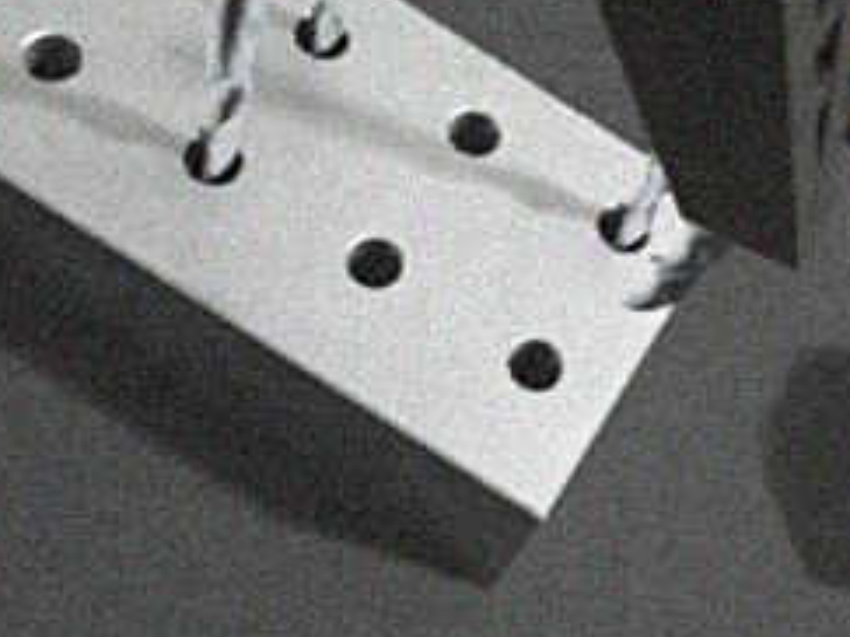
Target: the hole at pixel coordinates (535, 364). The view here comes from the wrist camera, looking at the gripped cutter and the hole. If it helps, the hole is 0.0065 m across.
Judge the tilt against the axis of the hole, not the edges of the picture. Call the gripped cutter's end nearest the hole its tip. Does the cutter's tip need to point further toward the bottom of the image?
Yes
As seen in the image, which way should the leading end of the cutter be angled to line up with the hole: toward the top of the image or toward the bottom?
bottom
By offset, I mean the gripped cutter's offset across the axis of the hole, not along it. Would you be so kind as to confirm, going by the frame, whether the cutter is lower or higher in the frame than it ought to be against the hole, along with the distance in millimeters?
Lower, 8.4 mm
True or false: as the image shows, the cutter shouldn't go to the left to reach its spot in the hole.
False
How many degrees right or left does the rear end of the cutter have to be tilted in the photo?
2° right.
